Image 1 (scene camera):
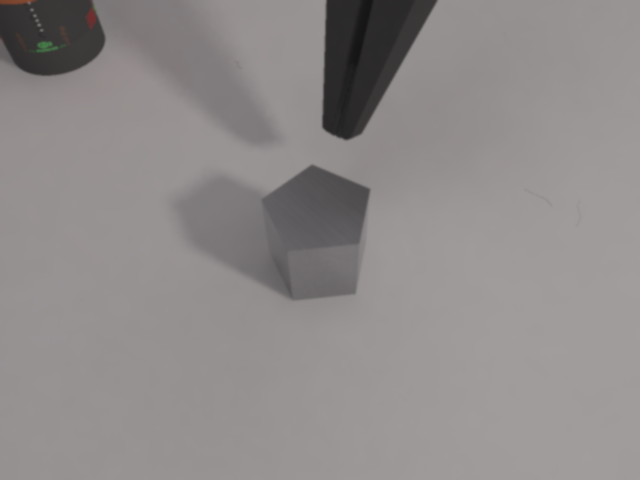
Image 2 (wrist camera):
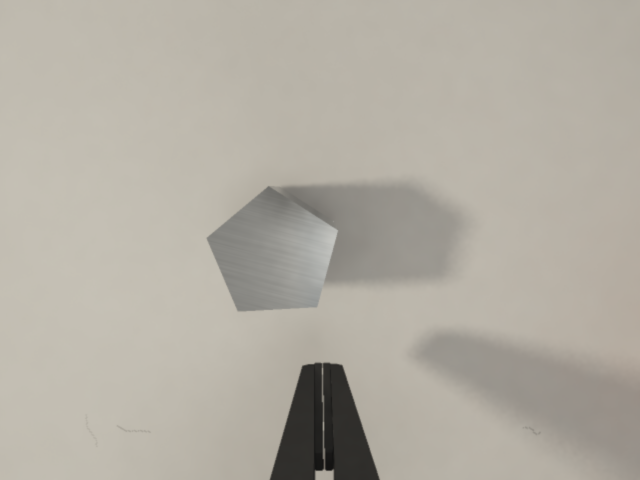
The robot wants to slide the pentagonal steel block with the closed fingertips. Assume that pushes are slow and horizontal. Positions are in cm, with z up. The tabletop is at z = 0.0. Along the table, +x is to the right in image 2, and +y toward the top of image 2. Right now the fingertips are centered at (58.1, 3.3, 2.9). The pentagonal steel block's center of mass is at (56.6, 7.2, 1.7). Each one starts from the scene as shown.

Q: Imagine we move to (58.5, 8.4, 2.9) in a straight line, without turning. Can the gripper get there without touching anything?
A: No

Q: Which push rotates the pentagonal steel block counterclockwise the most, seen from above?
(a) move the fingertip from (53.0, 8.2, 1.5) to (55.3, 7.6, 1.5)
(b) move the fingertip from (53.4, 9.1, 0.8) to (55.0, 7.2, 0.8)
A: (b)

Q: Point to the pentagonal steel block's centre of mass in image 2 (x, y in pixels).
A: (279, 247)

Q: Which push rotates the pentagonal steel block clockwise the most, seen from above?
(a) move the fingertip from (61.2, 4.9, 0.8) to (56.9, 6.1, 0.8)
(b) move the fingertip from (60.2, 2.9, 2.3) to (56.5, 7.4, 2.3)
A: (a)

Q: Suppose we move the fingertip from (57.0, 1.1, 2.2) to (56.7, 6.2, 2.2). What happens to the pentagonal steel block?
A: It slides along with almost no turn.
